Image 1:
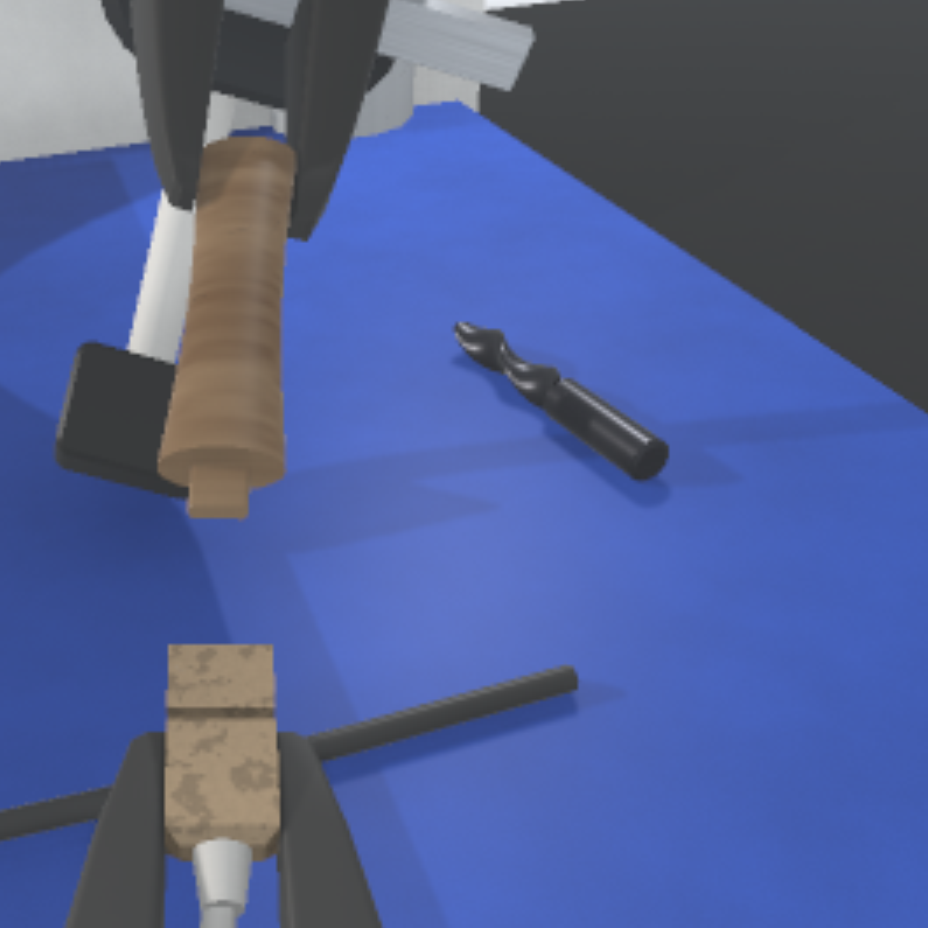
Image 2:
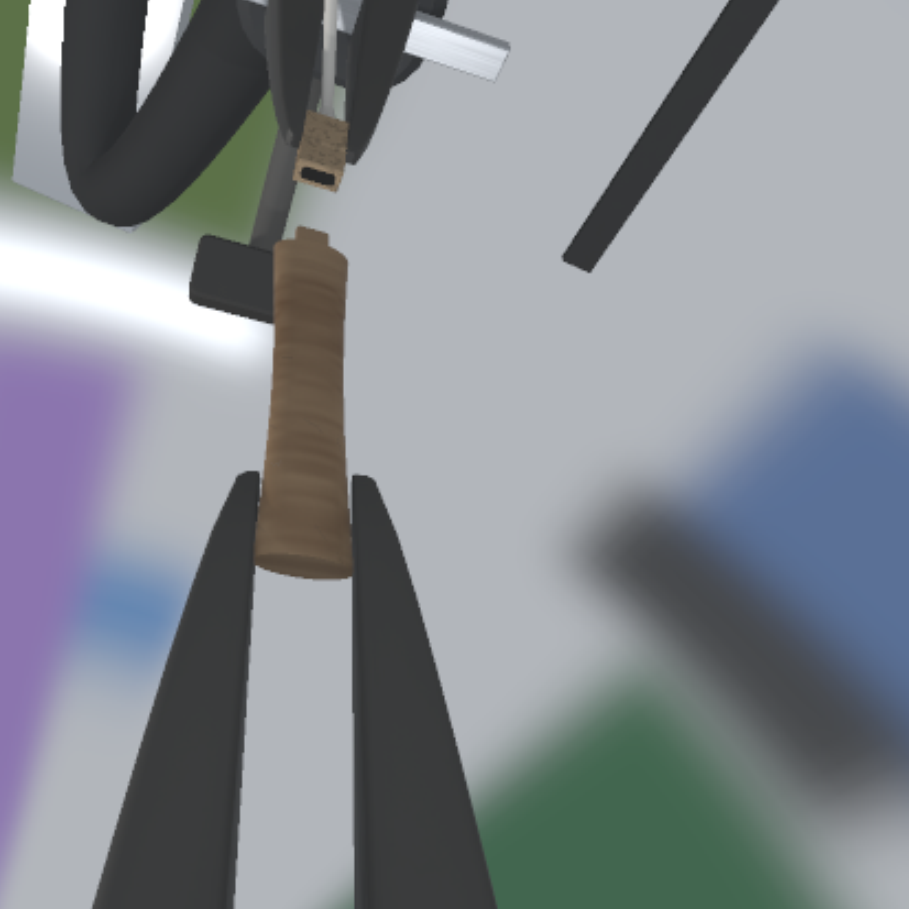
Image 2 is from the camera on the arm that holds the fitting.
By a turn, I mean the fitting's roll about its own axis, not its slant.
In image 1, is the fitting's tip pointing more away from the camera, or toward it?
toward
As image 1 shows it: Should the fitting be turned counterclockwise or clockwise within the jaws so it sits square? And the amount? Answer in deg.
16° clockwise
